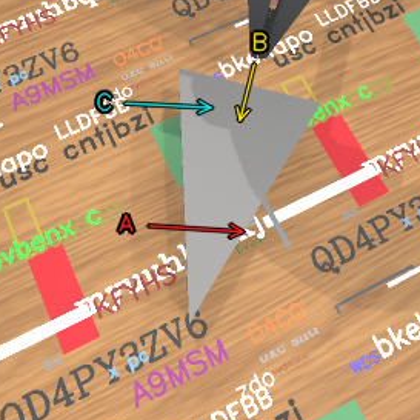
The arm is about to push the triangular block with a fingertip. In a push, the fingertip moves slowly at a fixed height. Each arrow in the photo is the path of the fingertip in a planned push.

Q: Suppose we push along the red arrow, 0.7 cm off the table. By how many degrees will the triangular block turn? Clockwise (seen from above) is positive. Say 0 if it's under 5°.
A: -43
